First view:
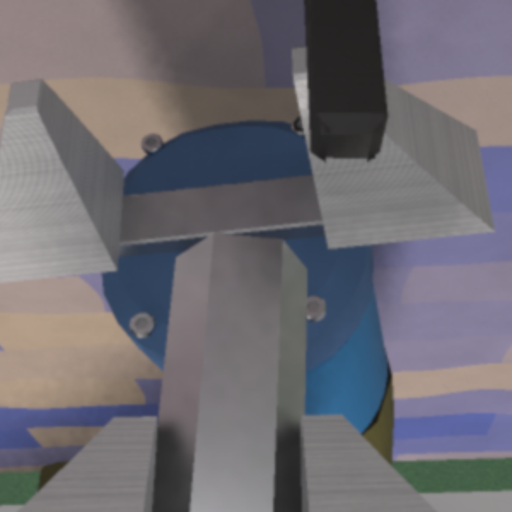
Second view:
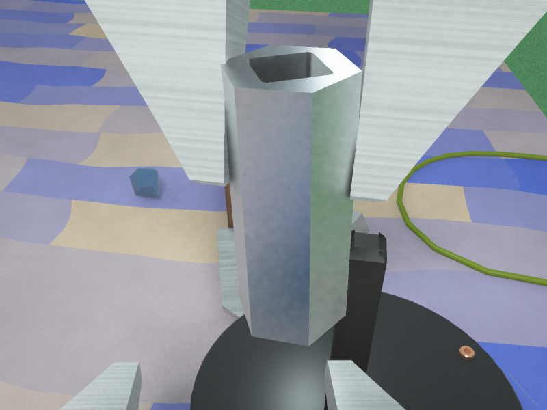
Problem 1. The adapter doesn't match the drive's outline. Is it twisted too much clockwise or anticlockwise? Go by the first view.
anticlockwise

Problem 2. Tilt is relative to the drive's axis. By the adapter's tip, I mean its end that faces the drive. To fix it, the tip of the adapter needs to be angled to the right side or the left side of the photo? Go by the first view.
It needs to be angled to the left side.

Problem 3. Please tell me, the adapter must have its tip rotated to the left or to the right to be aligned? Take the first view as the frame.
To the left.

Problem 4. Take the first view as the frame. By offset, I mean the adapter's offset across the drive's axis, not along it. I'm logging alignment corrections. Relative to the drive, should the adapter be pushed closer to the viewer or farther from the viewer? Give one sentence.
It should be pushed closer to the viewer.

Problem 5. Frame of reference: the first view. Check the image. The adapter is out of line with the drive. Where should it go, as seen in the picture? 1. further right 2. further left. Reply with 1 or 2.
1
